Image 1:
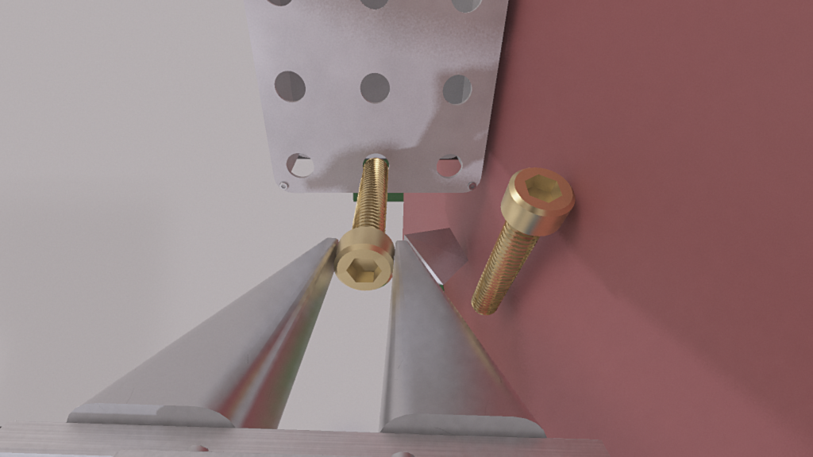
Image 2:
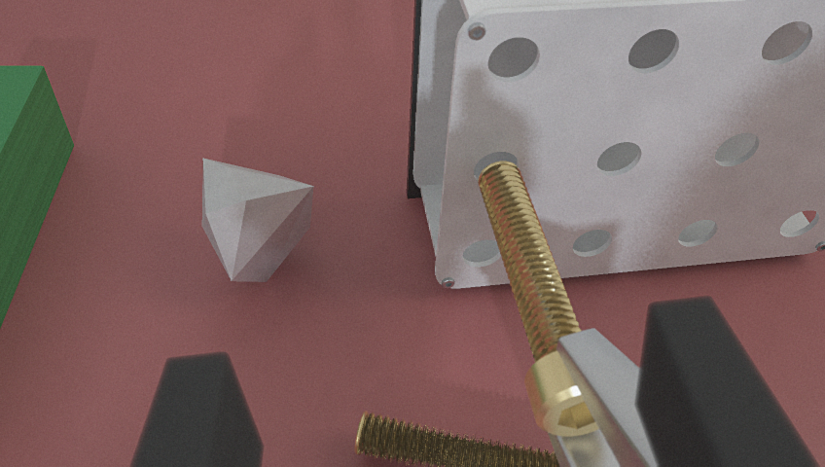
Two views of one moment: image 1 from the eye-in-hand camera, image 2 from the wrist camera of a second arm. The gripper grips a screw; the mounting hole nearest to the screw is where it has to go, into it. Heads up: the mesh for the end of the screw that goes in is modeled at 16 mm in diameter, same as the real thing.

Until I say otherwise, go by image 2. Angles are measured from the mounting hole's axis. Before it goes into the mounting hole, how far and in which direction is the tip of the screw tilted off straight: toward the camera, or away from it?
3° away from the camera

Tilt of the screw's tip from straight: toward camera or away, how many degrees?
Away, 3°

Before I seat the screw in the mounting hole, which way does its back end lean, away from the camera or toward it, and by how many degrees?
Toward the camera, by 3 degrees.
